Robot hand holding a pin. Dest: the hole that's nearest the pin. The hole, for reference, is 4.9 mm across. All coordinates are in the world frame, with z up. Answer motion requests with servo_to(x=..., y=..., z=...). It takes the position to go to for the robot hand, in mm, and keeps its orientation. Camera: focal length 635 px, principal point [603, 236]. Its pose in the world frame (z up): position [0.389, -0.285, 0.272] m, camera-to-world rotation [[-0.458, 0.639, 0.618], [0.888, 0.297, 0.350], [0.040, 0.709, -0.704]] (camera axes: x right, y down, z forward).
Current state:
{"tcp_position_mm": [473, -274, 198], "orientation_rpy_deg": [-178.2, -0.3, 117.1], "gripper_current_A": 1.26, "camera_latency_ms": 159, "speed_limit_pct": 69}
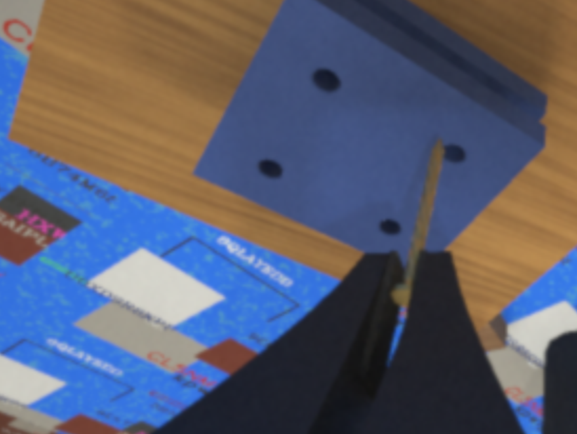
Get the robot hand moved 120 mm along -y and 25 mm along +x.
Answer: servo_to(x=498, y=-394, z=198)

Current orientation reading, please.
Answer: [-178.2, -0.3, 117.1]
